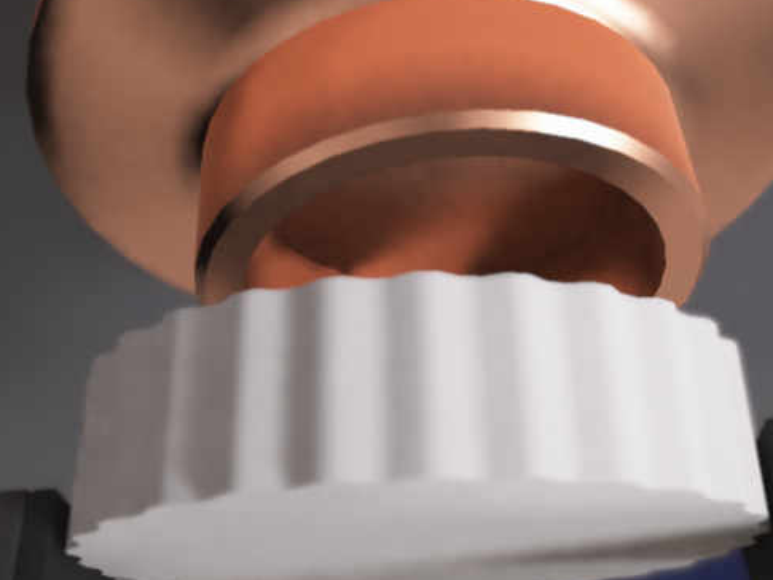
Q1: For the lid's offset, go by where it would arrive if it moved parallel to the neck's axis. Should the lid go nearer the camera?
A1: No
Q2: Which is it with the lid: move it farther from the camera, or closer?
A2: Move it farther from the camera, 4.0 mm.
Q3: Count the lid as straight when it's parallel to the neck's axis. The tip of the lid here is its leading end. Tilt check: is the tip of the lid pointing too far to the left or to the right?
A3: right
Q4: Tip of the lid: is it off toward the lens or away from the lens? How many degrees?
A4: Toward the lens, 10°
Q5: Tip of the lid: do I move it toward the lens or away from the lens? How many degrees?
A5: Away from the lens, 10°
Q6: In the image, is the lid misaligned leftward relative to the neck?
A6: Yes
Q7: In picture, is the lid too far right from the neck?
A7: No
